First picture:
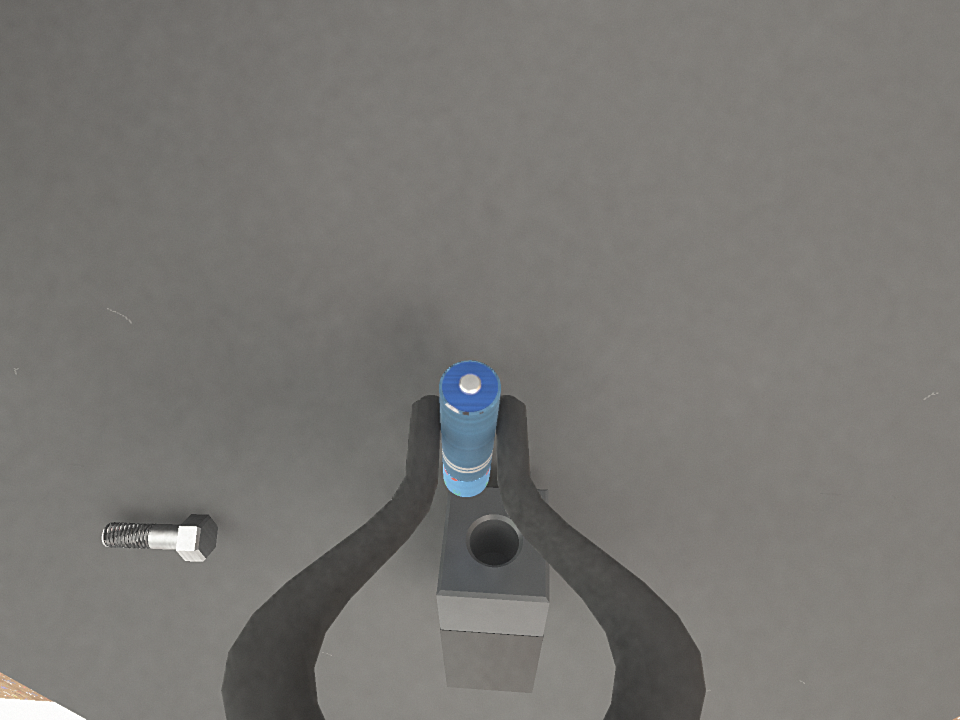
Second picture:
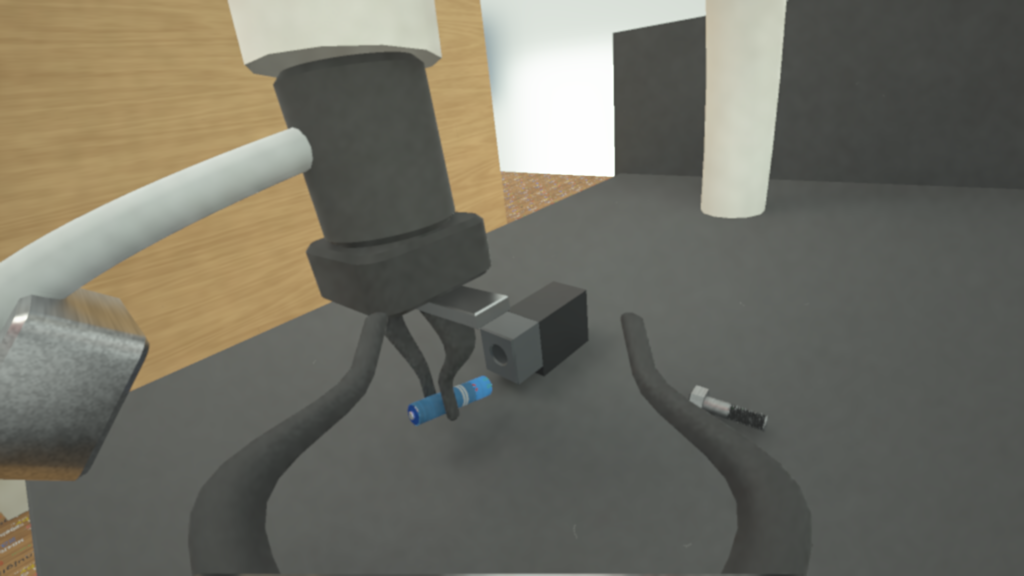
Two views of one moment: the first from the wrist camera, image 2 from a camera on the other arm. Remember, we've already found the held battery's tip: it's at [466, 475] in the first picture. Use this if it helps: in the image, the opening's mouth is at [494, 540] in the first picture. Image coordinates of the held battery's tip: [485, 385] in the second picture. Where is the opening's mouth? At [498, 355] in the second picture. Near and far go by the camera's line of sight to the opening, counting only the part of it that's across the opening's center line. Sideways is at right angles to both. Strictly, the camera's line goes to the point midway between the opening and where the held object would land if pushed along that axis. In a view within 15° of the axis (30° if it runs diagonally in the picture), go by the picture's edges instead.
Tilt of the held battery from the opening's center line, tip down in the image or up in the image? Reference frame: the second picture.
down

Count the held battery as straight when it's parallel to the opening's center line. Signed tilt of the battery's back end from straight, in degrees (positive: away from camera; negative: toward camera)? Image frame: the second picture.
-7°

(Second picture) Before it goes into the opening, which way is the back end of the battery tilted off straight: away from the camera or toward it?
The back end is tilted 7° toward the camera.

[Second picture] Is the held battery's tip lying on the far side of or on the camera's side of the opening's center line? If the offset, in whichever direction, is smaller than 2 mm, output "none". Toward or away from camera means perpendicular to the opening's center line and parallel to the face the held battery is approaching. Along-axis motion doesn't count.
none

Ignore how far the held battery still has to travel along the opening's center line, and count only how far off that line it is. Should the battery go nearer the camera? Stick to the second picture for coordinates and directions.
No

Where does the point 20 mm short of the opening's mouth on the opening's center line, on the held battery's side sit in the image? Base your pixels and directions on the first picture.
[495, 496]

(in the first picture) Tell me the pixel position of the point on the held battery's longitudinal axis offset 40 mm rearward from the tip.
[469, 396]

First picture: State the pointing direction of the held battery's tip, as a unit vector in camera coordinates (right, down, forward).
[-0.03, 0.50, 0.87]

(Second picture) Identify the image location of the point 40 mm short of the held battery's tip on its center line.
[420, 412]

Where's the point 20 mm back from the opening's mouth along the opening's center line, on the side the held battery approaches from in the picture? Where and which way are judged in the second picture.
[472, 373]

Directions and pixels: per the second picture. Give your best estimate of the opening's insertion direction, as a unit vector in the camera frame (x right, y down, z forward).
[0.67, -0.38, 0.63]

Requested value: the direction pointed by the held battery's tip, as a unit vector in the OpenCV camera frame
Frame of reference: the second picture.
[0.72, -0.16, 0.68]

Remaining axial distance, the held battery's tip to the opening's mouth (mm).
17.9 mm

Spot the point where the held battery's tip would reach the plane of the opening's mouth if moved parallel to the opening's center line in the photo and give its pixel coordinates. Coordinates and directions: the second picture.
[508, 368]

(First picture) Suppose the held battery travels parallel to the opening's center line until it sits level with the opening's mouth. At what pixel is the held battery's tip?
[467, 514]
